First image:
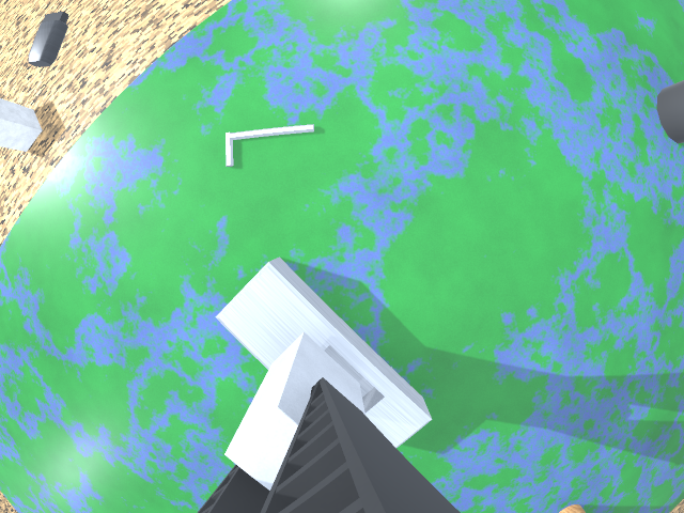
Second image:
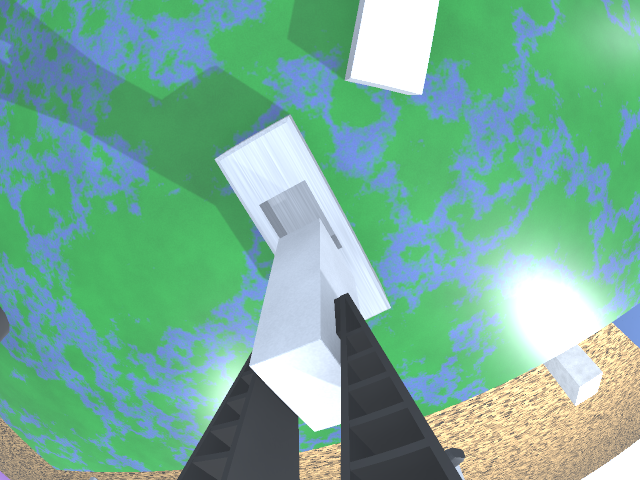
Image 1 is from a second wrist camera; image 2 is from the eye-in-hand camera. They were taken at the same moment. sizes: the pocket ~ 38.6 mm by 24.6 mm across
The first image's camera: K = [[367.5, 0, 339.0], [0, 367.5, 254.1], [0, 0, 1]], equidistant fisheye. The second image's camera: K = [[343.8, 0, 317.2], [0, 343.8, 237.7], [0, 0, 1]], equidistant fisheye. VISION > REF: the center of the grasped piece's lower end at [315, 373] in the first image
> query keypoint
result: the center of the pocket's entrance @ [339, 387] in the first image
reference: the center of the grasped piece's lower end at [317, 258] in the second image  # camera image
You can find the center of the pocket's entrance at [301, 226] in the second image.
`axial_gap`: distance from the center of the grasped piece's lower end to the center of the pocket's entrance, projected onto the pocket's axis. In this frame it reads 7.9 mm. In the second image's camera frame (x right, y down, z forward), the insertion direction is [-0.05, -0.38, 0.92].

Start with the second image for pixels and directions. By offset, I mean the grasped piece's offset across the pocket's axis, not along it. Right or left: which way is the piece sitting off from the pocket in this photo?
right
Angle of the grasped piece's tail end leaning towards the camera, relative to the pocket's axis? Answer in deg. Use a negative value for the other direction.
-2
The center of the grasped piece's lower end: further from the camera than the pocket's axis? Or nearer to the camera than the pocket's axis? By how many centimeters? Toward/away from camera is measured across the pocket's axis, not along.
further, 1.39 cm
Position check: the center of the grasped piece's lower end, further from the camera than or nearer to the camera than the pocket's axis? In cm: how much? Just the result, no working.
further, 1.39 cm
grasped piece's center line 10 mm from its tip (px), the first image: [314, 381]
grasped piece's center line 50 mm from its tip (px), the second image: [317, 326]
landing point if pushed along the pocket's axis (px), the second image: [316, 251]
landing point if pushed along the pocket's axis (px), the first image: [317, 367]
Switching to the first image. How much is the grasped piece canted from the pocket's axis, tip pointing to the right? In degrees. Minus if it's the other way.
-2
